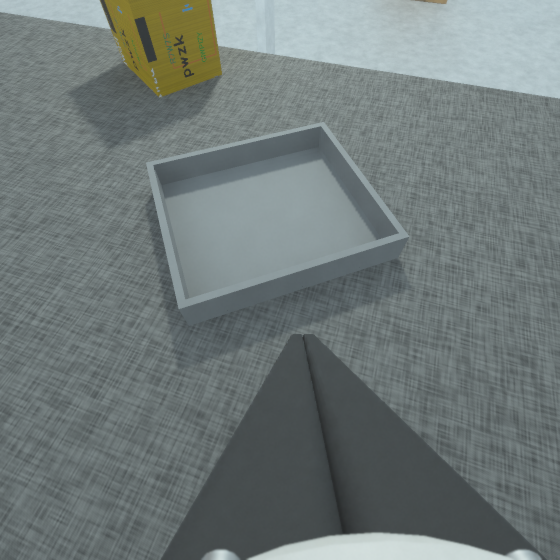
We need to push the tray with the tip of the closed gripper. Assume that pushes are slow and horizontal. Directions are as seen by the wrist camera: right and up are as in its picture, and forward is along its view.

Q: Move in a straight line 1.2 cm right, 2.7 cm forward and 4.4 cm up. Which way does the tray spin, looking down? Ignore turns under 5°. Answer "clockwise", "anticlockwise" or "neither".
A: anticlockwise

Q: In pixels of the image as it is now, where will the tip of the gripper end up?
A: (321, 251)
